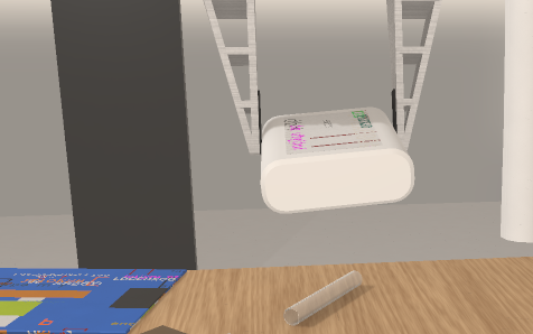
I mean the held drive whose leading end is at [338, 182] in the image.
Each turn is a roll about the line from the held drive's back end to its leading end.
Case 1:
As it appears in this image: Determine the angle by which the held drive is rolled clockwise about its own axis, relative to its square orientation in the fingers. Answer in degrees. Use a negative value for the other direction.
-5
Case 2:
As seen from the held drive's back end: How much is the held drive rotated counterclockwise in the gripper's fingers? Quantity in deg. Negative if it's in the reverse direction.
-5
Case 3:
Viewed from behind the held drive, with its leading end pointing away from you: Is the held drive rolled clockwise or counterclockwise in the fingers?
clockwise
